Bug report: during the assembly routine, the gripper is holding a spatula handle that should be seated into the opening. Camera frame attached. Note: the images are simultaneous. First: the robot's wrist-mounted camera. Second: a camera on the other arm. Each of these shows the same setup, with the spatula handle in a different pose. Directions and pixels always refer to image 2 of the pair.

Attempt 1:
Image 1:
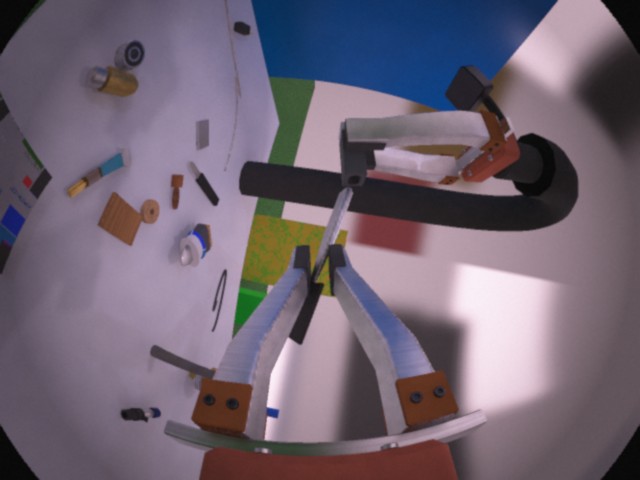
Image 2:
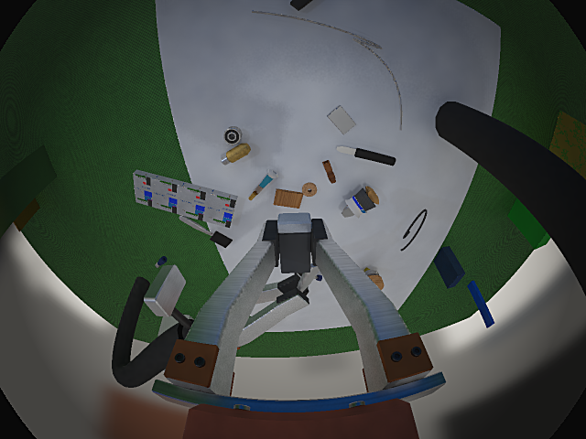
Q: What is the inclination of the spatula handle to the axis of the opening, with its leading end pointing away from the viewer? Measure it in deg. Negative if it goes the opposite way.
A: -21.6

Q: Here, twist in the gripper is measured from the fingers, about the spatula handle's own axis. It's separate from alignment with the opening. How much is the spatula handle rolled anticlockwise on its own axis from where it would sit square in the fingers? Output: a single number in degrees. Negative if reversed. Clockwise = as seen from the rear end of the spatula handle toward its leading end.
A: -29.4

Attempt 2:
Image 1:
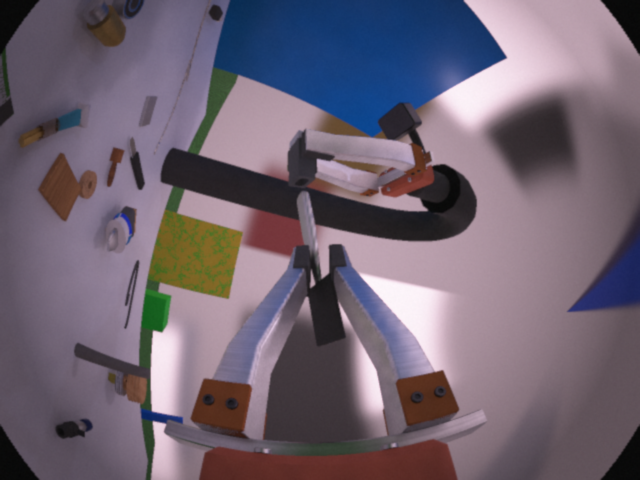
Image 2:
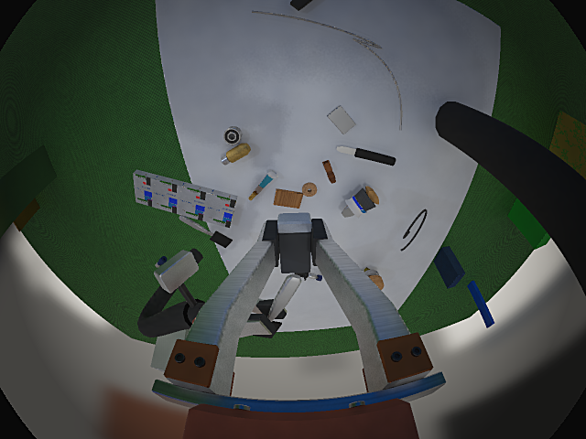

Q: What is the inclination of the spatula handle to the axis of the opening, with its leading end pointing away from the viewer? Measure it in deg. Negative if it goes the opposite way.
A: -2.3

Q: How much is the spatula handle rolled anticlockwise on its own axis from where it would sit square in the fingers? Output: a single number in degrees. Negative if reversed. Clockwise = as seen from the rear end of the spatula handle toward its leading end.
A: -29.5

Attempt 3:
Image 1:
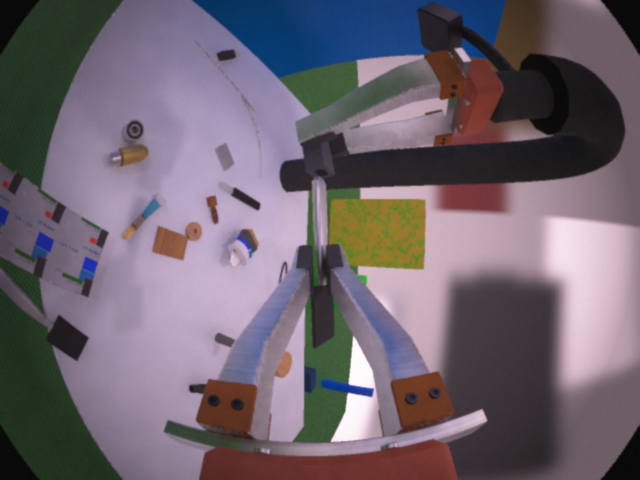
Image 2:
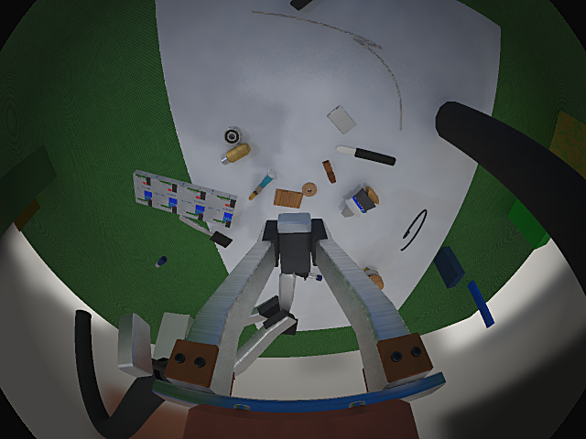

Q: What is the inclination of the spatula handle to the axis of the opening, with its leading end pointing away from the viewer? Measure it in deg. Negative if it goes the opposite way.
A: -5.5

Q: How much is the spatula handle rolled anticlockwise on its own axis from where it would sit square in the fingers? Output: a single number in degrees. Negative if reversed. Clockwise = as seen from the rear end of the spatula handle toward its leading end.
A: +26.3

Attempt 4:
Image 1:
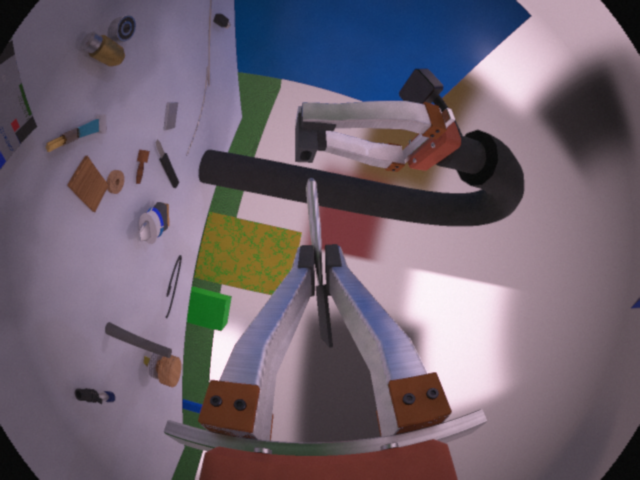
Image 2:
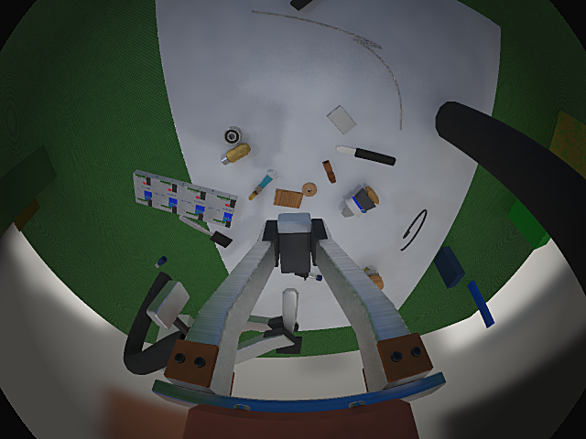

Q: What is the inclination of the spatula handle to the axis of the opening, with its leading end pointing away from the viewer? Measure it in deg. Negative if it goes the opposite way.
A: +2.8

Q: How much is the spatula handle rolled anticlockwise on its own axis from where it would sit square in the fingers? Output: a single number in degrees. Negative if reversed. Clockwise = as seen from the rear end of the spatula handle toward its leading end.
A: -10.2

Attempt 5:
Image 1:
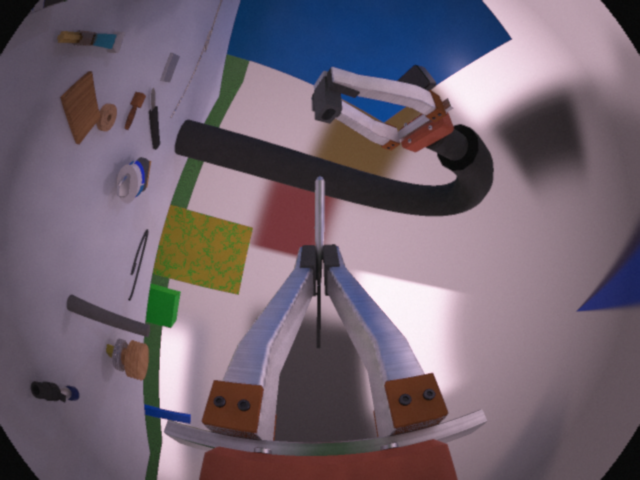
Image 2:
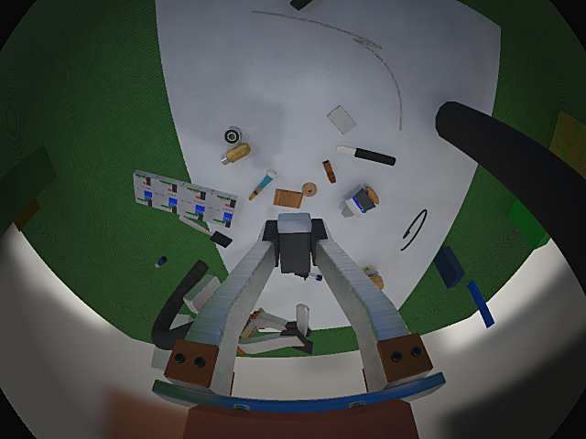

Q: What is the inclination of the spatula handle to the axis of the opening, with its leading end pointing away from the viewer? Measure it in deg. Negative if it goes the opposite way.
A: -2.7

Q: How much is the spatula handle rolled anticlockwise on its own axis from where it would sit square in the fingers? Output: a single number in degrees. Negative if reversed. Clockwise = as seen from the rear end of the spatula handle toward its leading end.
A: 0.0
